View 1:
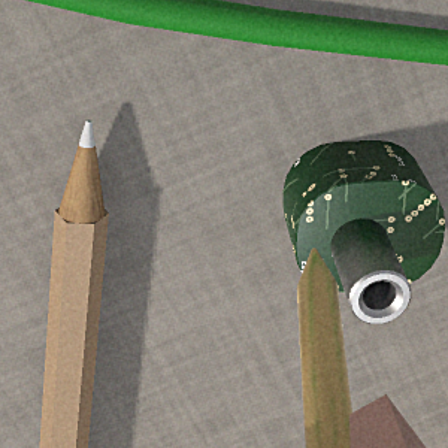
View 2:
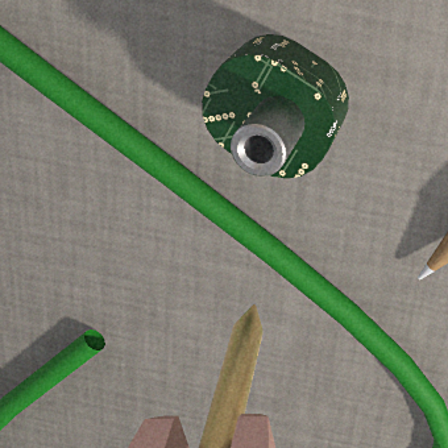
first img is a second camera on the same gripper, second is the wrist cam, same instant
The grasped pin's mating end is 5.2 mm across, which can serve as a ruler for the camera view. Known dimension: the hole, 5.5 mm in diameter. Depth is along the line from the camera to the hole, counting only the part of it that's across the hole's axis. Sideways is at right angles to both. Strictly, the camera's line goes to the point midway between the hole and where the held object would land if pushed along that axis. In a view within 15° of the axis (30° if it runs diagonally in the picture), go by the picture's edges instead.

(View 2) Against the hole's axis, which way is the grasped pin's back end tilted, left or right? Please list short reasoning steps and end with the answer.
Tip at (254, 306)
30 mm back along its center line: (225, 417)
If it were straight, that would be at (198, 416)
The difference has a component of 23.5 px right
At about 6.8 px/mm, that's 23.5 / 6.8 = 3.5 mm
Its back end leans asin(3.5 / 30) = 7° that way, so its tip points left
Final answer: right

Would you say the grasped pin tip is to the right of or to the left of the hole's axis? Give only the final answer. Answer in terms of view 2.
right

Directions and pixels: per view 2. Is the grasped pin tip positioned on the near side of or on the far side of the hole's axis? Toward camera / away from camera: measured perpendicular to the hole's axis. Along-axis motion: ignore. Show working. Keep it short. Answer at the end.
View 2: tip at (254, 306), hole at (257, 151)
View 1: tip at (314, 250), hole at (381, 299)
Let g be the gap along the axis, d the offset away from view 2's camera, and s the offset to the right in view 2
s ≈ 13.5 mm
In view 2 it looks 23.1 mm out along the axis: 0.46 g + 0.88 d - 0.09 s = 23.1
In view 1 it looks -9.0 mm out along the axis: 0.62 g - 0.73 d - 0.27 s = -9.0
Solving: g = 14.8 mm, d = 19.9 mm
Final answer: far side

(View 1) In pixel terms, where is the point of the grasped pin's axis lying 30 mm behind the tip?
(329, 427)

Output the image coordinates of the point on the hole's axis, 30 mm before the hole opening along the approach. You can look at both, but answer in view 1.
(435, 438)

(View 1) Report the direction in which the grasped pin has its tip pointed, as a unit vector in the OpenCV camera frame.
[-0.05, -0.46, 0.89]

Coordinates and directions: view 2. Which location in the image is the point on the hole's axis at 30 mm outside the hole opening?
(203, 227)

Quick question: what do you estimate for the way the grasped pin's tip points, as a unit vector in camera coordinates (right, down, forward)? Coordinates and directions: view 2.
[-0.04, -0.49, 0.87]

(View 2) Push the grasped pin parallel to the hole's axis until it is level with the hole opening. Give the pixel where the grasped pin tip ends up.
(274, 265)

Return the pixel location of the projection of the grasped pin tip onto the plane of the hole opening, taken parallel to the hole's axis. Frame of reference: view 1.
(297, 195)
